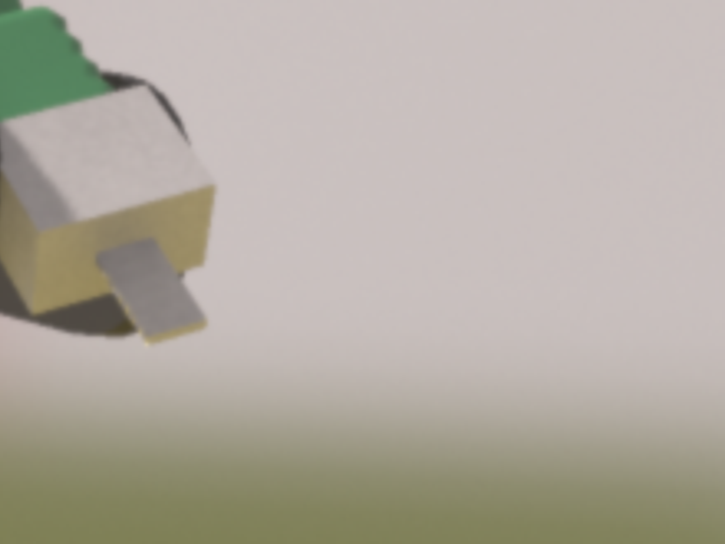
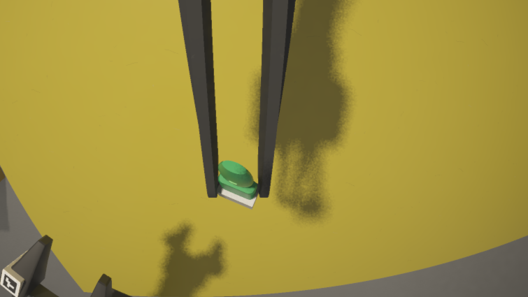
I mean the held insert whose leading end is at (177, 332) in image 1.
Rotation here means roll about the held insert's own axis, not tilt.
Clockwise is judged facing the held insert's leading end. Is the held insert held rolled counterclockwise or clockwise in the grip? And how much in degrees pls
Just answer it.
23.7 degrees counterclockwise

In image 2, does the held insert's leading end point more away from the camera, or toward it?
away
